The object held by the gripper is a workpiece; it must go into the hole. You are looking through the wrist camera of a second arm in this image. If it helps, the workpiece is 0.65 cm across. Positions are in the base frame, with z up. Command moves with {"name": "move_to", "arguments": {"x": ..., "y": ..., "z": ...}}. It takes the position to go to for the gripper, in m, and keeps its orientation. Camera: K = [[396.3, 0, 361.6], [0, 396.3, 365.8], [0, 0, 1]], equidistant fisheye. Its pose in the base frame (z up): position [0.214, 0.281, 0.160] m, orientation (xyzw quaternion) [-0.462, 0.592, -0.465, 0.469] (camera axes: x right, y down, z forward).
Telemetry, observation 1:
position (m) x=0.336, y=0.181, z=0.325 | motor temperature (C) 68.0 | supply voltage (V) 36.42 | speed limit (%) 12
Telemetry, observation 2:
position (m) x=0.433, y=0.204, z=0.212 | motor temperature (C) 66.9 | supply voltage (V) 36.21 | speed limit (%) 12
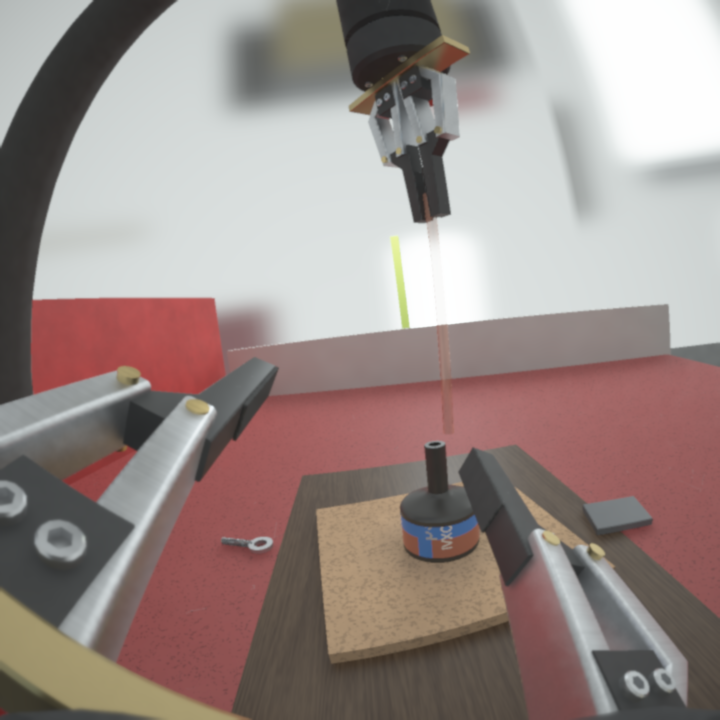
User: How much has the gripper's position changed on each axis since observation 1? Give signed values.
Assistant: x=0.097, y=0.023, z=-0.113
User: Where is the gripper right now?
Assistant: x=0.433, y=0.204, z=0.212
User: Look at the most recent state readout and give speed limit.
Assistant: 12%
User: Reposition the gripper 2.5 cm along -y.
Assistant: {"name": "move_to", "arguments": {"x": 0.433, "y": 0.179, "z": 0.212}}
